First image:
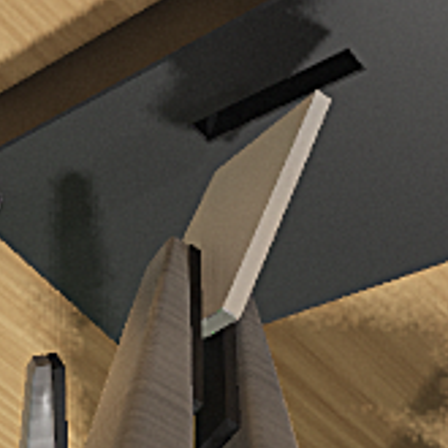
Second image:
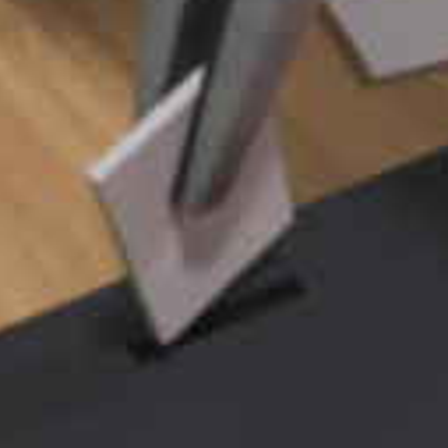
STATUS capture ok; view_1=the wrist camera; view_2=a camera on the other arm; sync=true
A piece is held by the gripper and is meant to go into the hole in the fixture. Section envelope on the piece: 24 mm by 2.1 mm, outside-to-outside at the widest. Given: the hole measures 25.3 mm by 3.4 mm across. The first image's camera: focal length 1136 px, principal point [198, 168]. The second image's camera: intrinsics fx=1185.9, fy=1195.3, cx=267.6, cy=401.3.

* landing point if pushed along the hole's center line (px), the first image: [280, 97]
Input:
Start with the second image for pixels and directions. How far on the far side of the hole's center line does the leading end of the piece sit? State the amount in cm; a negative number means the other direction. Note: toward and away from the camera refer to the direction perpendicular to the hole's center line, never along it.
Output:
+0.02
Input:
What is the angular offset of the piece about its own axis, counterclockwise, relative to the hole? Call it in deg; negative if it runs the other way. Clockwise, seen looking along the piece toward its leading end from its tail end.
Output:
+17
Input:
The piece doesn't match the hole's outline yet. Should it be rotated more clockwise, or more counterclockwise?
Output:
It should be rotated more clockwise.
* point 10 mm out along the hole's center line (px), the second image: [217, 267]
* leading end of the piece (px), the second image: [224, 277]
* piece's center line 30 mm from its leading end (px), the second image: [176, 115]
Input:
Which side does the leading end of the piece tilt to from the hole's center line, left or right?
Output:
right
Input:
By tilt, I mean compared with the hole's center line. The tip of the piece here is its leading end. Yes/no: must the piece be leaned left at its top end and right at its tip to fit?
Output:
no
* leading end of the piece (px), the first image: [270, 136]
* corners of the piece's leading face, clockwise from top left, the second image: [153, 337], [281, 212], [293, 220], [165, 346]
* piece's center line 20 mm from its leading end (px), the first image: [213, 261]
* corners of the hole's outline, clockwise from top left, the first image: [192, 125], [347, 50], [363, 69], [208, 142]
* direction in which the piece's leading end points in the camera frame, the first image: [0.36, -0.72, 0.59]
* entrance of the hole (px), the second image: [218, 317]
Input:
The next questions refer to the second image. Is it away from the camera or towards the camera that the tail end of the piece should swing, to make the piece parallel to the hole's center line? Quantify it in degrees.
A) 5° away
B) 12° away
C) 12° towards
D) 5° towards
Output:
A
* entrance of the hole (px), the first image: [274, 98]
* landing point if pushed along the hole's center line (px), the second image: [225, 315]
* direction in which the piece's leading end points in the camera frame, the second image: [0.14, 0.48, 0.87]
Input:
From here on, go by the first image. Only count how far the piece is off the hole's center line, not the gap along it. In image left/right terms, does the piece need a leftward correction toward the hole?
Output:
Yes
